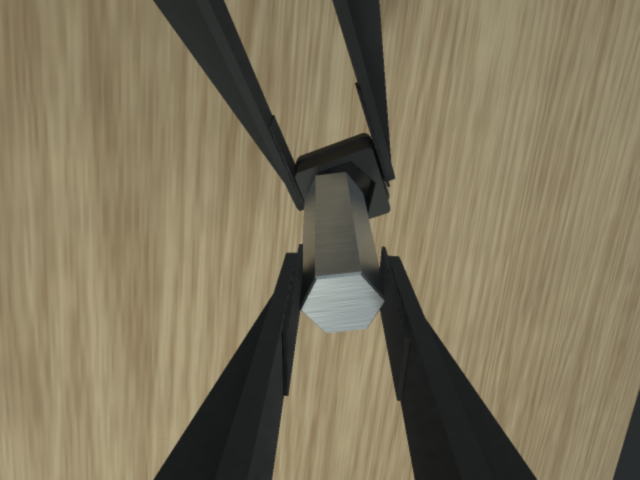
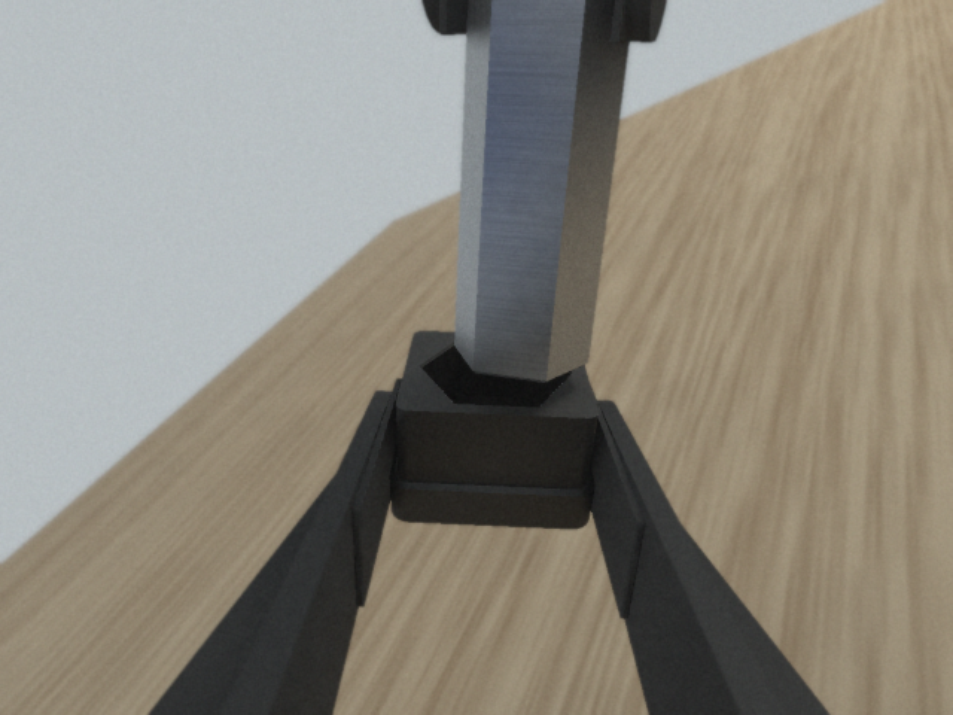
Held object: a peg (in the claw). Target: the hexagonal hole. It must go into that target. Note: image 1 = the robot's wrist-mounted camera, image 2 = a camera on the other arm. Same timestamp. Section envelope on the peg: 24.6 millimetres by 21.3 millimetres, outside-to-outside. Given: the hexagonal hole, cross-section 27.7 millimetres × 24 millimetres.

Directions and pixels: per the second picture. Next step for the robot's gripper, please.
Swing the peg's rear end 7 deg closer to the camera, pivoting on its tip. Turn it 13 deg counterclockwise, as seen from its rear end. Move the peg 4 mm left and 1 mm farther from the camera. Then push it straight in.
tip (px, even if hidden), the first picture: (333, 196)
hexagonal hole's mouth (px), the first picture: (343, 193)
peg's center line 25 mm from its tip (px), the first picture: (336, 227)
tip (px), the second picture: (519, 357)
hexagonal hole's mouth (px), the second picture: (496, 369)
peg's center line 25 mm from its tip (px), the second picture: (531, 216)
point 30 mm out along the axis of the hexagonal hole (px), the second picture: (506, 207)
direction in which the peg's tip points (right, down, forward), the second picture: [-0.05, 0.93, 0.37]
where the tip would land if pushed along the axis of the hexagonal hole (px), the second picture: (518, 373)
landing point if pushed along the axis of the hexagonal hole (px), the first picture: (333, 193)
